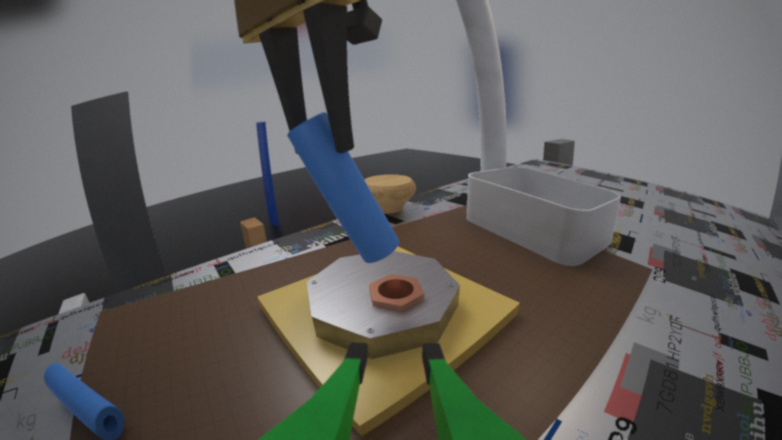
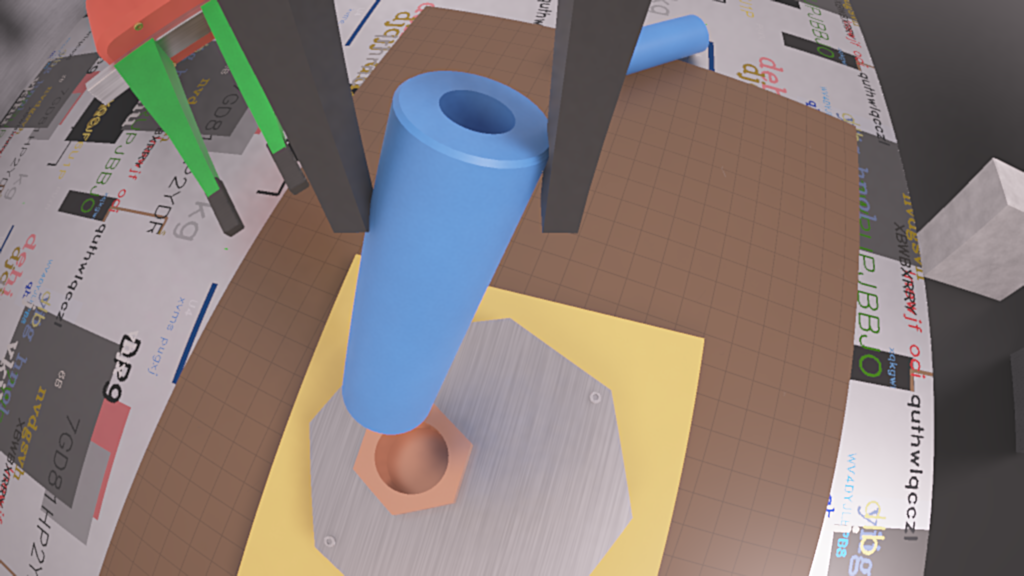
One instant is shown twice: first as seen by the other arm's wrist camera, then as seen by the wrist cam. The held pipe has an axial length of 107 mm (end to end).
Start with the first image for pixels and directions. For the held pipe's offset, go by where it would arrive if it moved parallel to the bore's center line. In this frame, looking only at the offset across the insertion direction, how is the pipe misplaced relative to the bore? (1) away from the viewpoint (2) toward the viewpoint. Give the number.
2
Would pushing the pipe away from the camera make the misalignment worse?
No
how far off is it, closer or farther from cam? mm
closer, 13 mm
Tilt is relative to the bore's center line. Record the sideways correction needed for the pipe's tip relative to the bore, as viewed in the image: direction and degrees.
Left, 26°
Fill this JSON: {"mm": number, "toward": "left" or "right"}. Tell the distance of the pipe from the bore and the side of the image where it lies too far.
{"mm": 10, "toward": "left"}
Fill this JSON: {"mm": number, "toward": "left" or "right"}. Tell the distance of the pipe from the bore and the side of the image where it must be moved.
{"mm": 10, "toward": "right"}
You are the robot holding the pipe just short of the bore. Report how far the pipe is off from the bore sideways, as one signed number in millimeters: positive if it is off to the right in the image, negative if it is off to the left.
-10 mm
